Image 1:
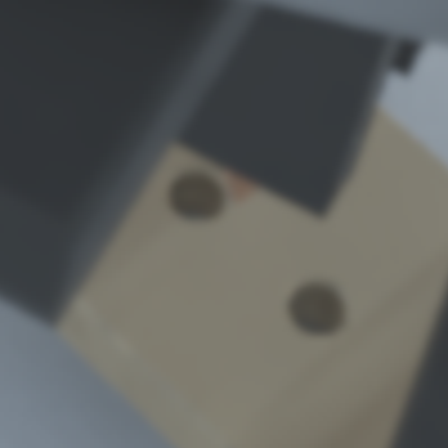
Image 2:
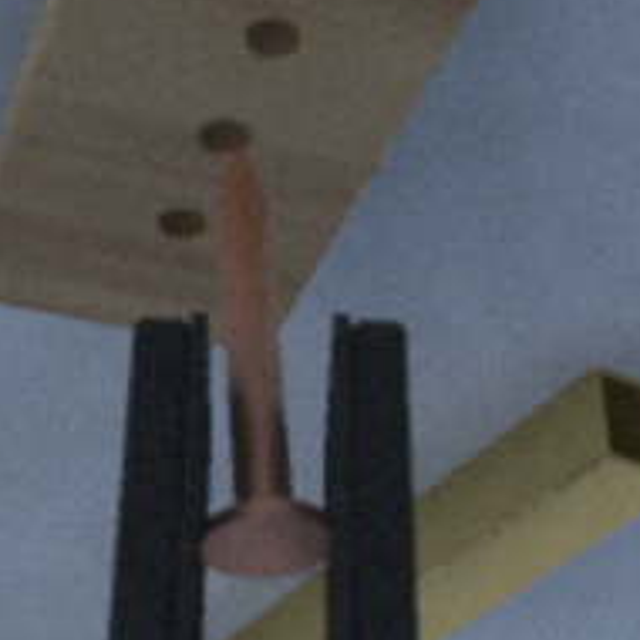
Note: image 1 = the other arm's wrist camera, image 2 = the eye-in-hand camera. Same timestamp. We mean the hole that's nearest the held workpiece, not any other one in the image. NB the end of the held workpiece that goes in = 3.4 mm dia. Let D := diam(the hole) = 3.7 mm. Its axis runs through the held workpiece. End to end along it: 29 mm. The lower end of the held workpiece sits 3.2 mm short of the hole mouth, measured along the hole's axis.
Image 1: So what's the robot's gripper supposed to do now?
Tilt the held workpiece's back end 5 degrees away from the viewer, pivoting on its leading end. Shift the held workpiece 2 mm to the left and 2 mm away from the viewer. Then slide it straight in.
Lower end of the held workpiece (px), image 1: (237, 200)
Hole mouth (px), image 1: (197, 194)
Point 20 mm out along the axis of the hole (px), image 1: (247, 16)
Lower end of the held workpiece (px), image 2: (238, 149)
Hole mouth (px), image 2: (225, 140)
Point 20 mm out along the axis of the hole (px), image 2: (214, 387)
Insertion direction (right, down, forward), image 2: [-0.02, -0.76, 0.65]
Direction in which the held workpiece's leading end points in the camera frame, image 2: [-0.10, -0.74, 0.66]
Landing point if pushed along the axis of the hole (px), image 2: (239, 114)
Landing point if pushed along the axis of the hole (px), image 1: (229, 226)
